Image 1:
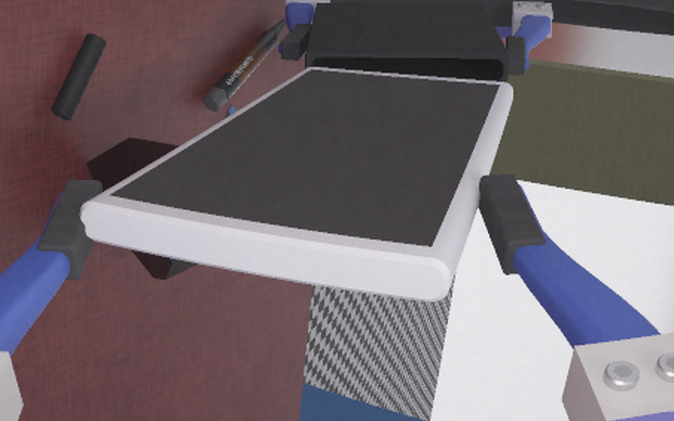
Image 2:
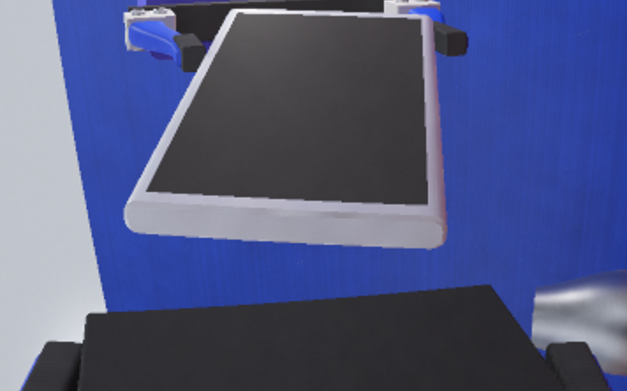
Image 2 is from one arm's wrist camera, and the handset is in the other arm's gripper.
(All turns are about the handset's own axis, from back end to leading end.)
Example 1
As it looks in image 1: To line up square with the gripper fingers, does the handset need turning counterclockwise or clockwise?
counterclockwise

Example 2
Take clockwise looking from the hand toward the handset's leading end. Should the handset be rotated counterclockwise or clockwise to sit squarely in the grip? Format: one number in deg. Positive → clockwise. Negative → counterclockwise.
-2

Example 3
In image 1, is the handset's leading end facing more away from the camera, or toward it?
away

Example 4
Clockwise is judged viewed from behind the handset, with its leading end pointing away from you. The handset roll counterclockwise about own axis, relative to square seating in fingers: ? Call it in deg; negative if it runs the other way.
-2
